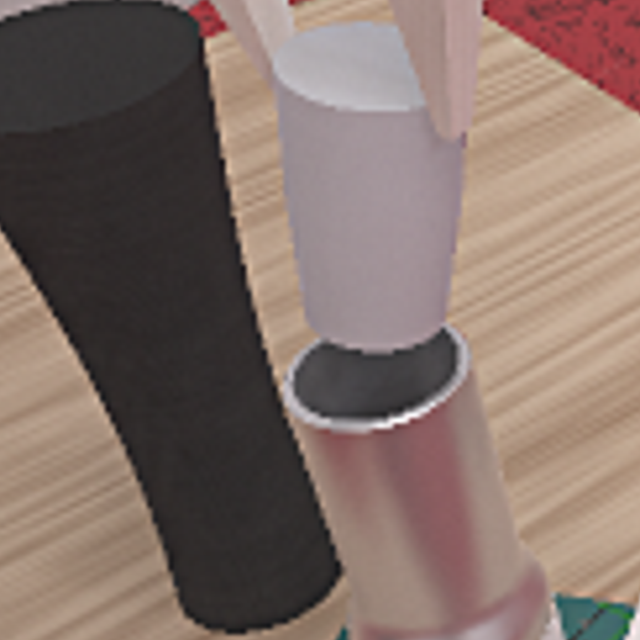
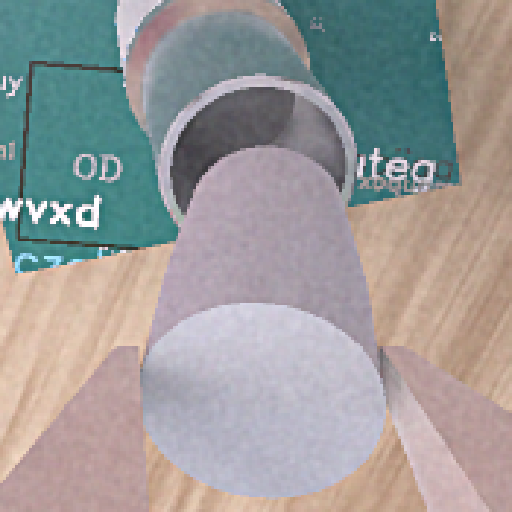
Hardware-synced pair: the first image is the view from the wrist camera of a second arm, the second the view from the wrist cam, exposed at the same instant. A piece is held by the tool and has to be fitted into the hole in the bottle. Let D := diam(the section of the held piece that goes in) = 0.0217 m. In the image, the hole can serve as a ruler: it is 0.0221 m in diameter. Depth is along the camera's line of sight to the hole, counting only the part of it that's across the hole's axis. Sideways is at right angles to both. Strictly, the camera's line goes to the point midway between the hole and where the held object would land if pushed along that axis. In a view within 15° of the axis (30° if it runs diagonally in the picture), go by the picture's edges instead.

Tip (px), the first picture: [376, 311]
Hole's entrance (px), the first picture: [376, 367]
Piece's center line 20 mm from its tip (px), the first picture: [374, 180]
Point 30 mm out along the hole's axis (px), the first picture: [318, 178]
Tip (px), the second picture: [266, 213]
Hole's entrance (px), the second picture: [258, 170]
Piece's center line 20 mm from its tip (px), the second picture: [263, 307]
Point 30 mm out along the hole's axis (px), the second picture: [300, 268]
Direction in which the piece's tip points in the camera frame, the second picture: [0.19, -0.43, 0.88]
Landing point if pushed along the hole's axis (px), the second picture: [258, 191]
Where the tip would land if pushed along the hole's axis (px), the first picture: [389, 355]

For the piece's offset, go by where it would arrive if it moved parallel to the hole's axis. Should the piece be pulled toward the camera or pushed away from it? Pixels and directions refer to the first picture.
pulled

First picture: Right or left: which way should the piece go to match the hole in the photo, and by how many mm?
Left, 2.1 mm

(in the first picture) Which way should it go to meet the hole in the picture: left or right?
Left

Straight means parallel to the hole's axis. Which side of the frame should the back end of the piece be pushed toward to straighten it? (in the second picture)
Right

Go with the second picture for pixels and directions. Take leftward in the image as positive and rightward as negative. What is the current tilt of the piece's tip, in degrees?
-12°
